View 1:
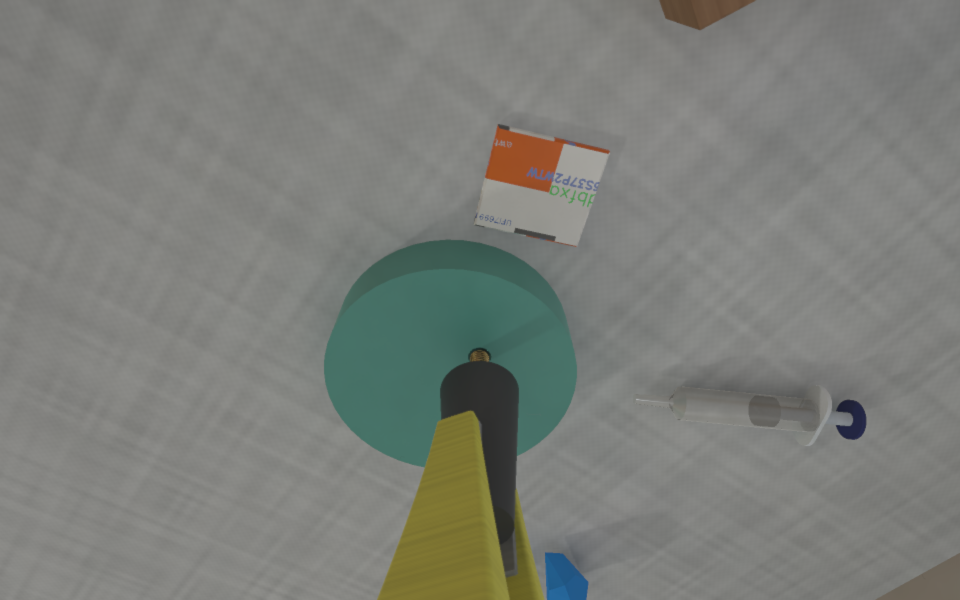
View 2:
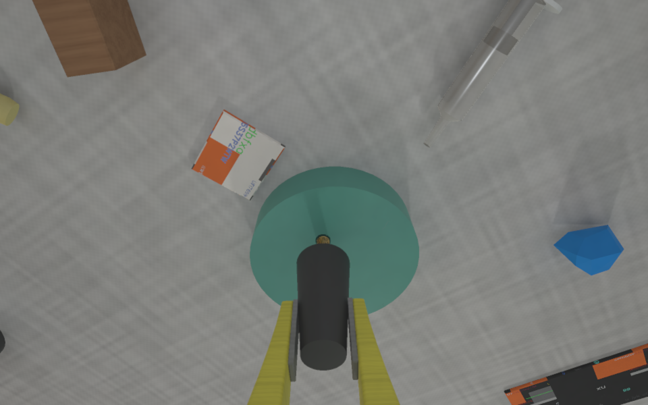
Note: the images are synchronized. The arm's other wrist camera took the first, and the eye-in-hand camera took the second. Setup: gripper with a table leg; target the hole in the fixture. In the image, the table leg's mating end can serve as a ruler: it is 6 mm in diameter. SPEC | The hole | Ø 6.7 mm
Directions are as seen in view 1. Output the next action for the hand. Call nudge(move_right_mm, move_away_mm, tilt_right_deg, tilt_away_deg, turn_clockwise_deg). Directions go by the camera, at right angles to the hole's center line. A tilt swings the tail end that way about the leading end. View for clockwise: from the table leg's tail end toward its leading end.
nudge(0.0, -0.1, 0, 0, 0)
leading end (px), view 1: (479, 357)
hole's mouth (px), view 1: (479, 357)
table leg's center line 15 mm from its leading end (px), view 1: (479, 388)
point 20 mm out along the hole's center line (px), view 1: (479, 398)
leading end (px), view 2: (323, 240)
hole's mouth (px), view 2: (323, 240)
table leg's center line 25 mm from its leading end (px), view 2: (323, 277)
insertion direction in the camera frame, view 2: [0.00, -0.51, 0.86]
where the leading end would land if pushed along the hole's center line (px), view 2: (323, 240)
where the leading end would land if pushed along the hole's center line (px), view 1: (479, 357)
